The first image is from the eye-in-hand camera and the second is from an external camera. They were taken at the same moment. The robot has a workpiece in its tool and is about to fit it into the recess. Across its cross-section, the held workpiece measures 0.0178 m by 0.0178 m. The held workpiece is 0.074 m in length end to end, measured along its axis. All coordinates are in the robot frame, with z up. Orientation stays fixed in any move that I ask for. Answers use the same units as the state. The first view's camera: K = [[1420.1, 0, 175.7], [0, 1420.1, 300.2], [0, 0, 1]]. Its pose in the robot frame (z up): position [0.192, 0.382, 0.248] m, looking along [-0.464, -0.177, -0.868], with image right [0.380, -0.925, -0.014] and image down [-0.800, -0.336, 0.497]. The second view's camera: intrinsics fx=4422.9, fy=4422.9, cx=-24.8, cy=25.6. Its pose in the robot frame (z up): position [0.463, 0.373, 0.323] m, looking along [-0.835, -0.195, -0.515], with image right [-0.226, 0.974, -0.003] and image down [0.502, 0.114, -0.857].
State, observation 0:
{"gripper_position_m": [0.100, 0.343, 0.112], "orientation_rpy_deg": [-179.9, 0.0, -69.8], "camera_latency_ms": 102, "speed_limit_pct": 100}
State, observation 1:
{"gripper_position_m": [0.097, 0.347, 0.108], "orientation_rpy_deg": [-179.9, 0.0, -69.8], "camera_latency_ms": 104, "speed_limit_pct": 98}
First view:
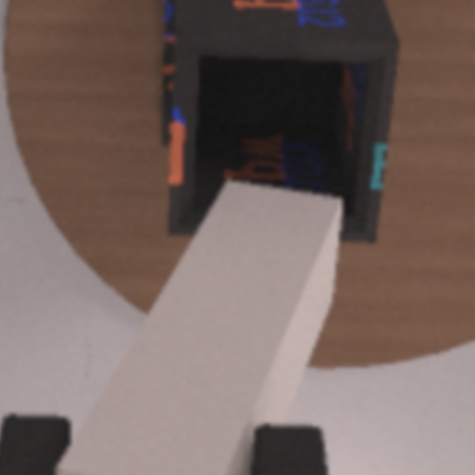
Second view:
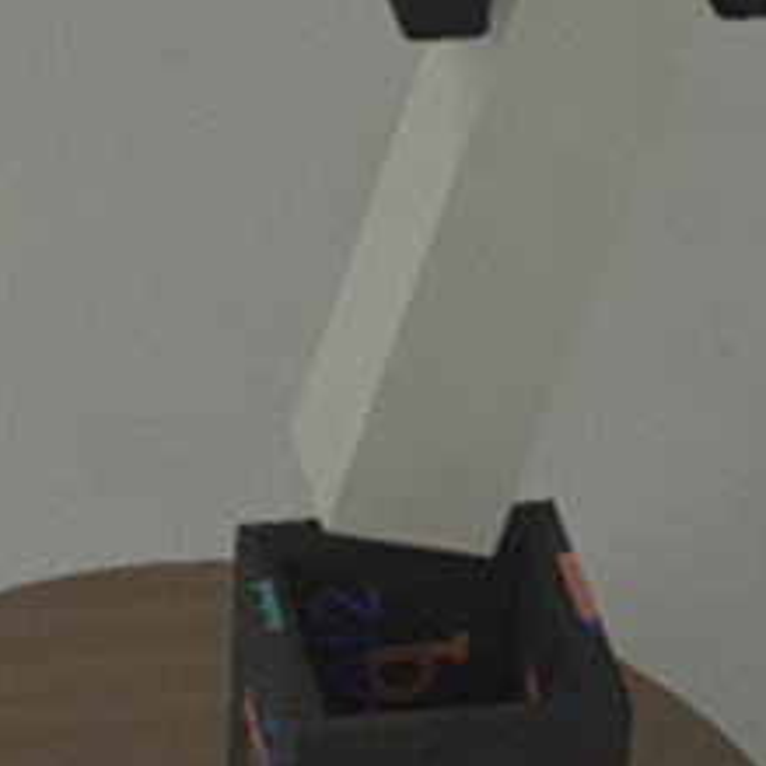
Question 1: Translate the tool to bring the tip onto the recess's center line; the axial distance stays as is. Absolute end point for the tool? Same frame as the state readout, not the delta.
[0.111, 0.353, 0.108]
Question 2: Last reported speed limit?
98%
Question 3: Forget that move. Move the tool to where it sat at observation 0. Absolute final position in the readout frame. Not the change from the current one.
[0.100, 0.343, 0.112]
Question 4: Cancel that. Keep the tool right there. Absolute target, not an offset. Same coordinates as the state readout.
[0.097, 0.347, 0.108]
